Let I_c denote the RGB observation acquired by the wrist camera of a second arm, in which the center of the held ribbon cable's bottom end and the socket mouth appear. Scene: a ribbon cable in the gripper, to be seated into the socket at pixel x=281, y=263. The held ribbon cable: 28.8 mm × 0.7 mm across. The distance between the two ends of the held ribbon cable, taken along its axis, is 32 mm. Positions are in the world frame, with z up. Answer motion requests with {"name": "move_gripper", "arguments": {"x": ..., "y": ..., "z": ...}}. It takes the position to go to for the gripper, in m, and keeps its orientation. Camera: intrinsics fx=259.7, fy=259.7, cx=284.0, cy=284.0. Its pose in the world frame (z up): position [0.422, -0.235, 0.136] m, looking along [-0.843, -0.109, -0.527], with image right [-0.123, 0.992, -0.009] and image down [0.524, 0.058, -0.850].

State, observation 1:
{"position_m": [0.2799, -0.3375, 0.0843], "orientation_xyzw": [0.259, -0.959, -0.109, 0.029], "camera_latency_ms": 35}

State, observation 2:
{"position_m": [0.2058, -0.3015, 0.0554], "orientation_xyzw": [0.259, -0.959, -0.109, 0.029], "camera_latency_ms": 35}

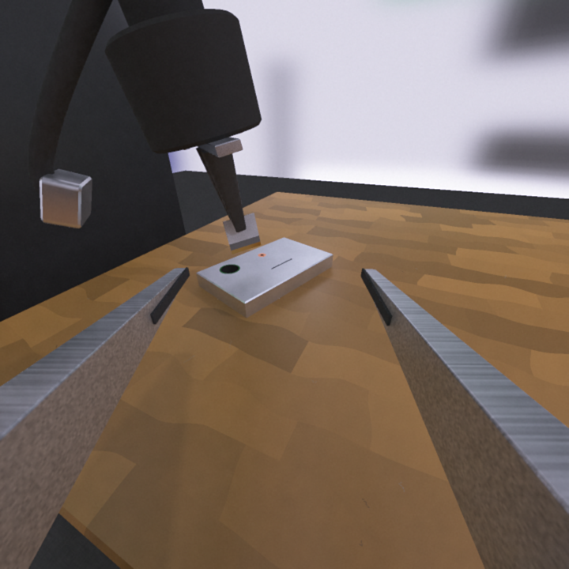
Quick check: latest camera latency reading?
35 ms
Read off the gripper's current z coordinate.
0.0554 m
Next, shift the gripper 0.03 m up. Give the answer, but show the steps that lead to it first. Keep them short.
Now at [0.2058, -0.3015, 0.0554]
Move by [0.0000, 0.0000, 0.0300]
x: 0.2058 + 0.0000 = 0.2058
y: -0.3015 + 0.0000 = -0.3015
z: 0.0554 + 0.0300 = 0.0854
Answer: {"name": "move_gripper", "arguments": {"x": 0.2058, "y": -0.3015, "z": 0.0854}}
